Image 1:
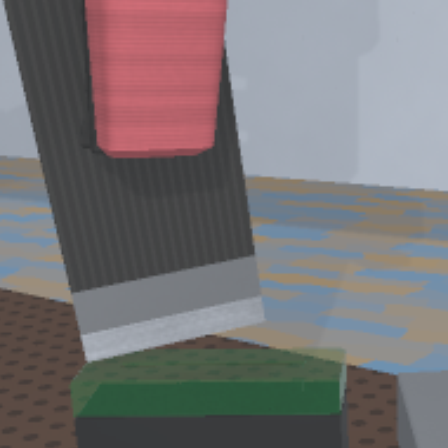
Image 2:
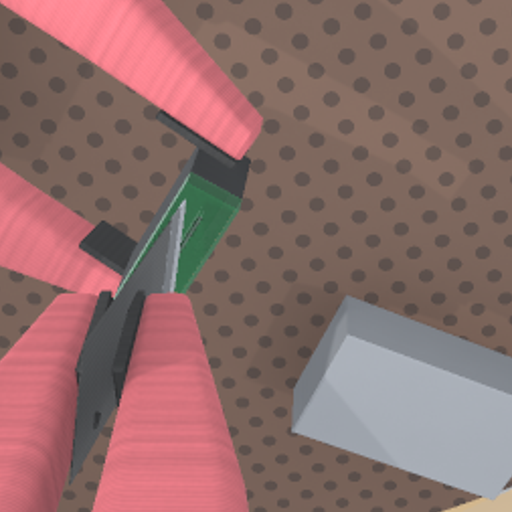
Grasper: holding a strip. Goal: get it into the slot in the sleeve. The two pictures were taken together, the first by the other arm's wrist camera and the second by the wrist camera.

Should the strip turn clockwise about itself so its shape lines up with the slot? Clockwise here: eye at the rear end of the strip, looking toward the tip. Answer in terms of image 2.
yes
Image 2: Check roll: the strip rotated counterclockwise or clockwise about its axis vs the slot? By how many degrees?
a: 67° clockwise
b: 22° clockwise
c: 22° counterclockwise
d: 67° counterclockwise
c
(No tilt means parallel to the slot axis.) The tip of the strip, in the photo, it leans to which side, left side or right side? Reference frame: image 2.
right
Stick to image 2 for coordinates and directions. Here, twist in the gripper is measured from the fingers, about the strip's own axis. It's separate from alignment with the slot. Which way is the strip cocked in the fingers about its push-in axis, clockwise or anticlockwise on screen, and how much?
clockwise, 10°
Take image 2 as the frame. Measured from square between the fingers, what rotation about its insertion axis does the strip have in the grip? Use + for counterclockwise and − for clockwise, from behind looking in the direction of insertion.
-10°
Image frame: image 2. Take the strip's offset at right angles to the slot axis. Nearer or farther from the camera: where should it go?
farther
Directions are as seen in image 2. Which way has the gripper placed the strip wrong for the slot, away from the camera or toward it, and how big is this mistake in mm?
Toward the camera, 4.3 mm.
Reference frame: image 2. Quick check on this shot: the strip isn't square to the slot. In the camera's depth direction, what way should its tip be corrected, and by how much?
Toward the camera, 5°
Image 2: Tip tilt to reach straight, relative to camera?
5° toward the camera.
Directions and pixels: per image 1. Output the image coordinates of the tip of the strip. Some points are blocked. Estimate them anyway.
(178, 340)
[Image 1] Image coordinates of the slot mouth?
(212, 363)
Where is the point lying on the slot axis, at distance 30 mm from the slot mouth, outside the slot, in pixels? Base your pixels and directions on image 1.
(195, 143)
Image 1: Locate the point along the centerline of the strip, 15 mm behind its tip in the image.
(159, 237)
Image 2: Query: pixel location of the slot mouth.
(171, 262)
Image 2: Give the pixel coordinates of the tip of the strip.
(177, 255)
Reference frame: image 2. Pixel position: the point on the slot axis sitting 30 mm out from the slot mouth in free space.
(140, 355)
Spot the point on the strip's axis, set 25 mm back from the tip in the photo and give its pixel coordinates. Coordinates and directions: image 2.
(139, 316)
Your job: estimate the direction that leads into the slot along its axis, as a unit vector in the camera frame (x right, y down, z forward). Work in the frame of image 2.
[0.02, -0.44, 0.90]
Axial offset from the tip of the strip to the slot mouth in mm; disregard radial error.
3.4 mm
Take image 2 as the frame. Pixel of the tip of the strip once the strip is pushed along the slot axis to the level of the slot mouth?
(180, 246)
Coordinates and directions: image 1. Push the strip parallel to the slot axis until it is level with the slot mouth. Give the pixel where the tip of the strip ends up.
(180, 364)
